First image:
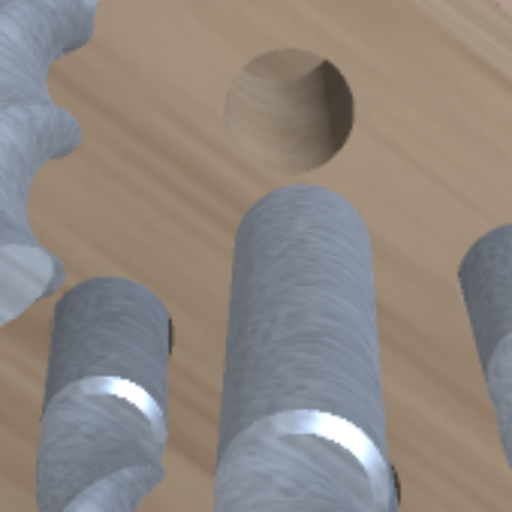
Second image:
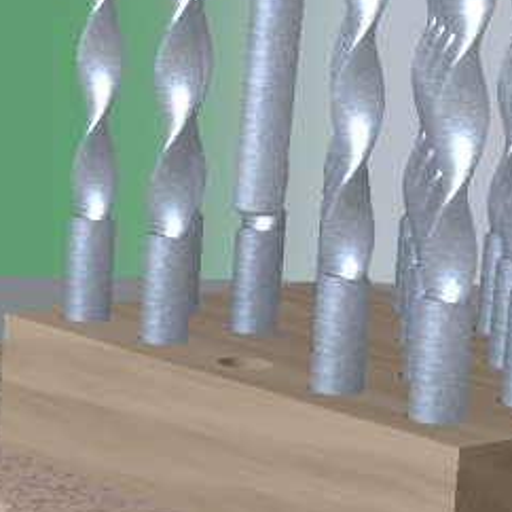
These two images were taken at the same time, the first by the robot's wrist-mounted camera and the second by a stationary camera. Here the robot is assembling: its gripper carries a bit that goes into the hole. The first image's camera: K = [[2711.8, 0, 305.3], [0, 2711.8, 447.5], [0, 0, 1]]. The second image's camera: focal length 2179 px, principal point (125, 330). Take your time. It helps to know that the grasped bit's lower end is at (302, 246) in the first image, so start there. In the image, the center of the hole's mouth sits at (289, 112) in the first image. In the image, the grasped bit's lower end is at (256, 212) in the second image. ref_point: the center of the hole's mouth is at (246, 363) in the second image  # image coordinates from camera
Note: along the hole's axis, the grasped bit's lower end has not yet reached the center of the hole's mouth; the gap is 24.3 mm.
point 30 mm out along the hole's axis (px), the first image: (306, 268)
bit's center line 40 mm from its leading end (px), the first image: (302, 500)
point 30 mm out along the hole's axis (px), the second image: (258, 176)
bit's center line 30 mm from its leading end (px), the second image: (275, 22)
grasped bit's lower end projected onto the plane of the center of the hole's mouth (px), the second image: (246, 362)
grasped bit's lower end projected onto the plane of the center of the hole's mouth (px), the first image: (288, 123)
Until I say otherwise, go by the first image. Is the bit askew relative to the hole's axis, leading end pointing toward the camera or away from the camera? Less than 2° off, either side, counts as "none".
away
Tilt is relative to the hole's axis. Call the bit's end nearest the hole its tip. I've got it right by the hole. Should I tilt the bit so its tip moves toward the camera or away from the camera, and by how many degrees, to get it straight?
Tip toward the camera, 3°
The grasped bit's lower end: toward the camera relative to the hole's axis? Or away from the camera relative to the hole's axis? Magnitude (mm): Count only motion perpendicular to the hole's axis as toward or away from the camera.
away, 1 mm
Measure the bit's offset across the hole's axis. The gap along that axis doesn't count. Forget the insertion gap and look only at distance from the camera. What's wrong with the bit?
Too far from the camera.
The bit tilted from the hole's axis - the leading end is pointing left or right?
right
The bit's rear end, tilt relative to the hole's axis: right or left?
left
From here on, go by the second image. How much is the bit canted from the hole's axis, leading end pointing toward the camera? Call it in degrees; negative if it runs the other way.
-4
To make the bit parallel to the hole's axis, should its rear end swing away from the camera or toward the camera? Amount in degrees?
away, 4°
